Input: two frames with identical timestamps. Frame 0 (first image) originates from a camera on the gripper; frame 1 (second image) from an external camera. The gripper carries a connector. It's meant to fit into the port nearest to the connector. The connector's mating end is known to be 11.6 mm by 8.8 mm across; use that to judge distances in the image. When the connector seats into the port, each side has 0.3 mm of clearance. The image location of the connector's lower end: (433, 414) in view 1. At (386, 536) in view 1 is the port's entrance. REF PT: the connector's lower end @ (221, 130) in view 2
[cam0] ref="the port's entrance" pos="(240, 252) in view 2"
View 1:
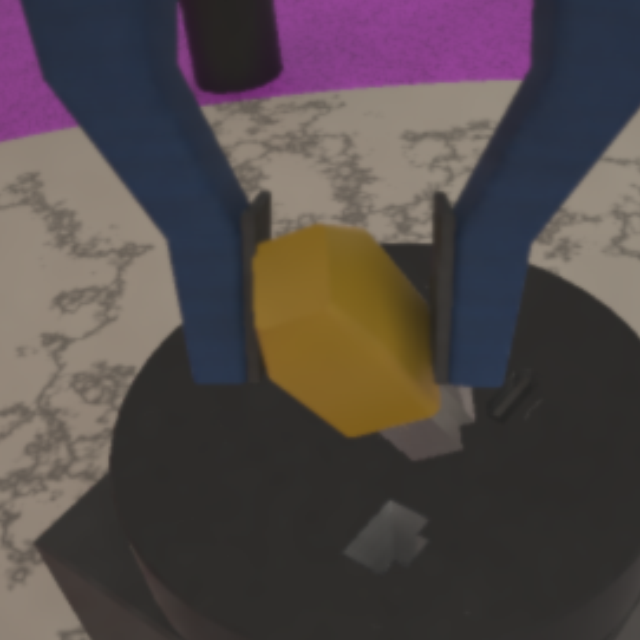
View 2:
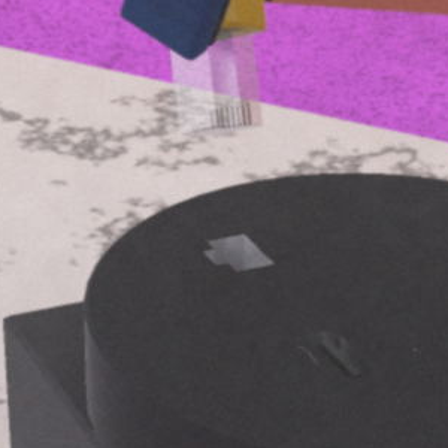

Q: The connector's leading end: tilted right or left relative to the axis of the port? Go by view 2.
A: right
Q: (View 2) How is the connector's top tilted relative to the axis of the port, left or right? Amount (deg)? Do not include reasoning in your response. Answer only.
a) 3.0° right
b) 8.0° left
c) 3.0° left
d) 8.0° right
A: b
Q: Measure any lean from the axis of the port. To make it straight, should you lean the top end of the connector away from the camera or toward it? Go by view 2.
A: toward
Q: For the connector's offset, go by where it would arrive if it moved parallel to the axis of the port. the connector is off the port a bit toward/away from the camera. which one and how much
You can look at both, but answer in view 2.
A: toward, 6.9 mm
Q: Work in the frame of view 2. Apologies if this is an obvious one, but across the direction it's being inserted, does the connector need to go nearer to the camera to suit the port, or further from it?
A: further
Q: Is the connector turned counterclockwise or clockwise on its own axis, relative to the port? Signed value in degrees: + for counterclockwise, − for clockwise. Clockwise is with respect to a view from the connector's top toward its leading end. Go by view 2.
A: +36.0
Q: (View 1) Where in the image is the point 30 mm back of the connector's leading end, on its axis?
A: (328, 312)
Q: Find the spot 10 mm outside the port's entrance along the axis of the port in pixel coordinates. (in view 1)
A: (381, 493)
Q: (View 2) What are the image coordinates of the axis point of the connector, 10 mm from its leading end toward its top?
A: (214, 67)
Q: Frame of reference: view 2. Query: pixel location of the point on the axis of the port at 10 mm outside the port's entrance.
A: (241, 199)
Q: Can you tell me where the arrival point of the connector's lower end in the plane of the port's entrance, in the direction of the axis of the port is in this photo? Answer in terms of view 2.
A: (219, 270)
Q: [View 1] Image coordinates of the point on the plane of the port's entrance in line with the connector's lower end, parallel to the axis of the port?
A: (437, 533)
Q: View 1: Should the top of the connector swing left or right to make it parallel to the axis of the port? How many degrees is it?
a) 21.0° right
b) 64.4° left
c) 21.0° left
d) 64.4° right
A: a
